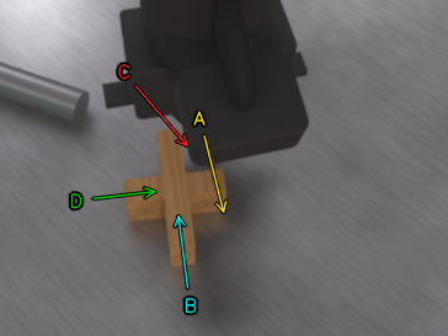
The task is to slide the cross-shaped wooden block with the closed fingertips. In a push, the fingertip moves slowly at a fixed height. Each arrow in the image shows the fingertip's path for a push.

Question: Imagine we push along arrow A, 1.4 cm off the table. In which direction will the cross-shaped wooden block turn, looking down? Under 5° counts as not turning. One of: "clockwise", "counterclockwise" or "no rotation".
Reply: clockwise
